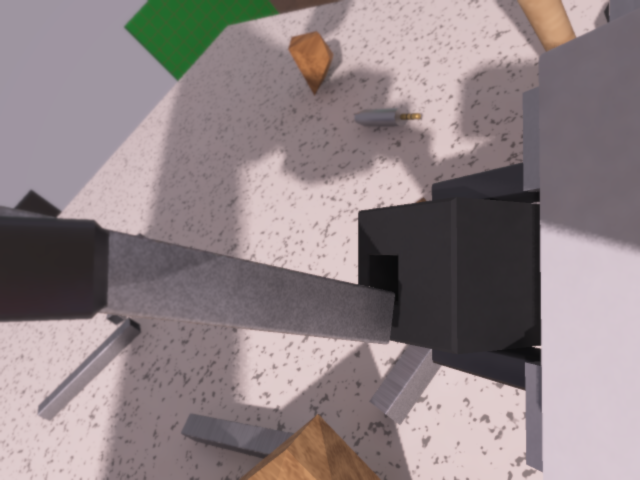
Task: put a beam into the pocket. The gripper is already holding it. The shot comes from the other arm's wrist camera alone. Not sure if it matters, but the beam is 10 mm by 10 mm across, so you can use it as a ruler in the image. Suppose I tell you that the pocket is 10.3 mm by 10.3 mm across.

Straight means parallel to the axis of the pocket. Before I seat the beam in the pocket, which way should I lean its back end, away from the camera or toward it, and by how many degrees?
Away from the camera, by 16 degrees.
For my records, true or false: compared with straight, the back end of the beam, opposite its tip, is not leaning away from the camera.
True
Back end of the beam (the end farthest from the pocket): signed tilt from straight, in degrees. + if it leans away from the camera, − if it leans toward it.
-16°
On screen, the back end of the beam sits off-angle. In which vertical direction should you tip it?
Down
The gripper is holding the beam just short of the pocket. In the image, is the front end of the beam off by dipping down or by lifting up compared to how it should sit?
down
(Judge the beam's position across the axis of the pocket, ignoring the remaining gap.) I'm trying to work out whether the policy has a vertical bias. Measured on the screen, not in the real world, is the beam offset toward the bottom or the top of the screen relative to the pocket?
Bottom
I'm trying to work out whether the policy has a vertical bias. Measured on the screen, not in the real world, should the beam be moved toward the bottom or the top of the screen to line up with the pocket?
Top
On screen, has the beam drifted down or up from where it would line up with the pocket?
Down
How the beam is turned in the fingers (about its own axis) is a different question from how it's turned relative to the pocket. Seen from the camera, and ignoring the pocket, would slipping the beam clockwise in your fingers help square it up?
Yes
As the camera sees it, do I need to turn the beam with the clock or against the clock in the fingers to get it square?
with
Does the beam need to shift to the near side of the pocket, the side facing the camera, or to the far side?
far
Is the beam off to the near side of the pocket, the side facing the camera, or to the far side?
near
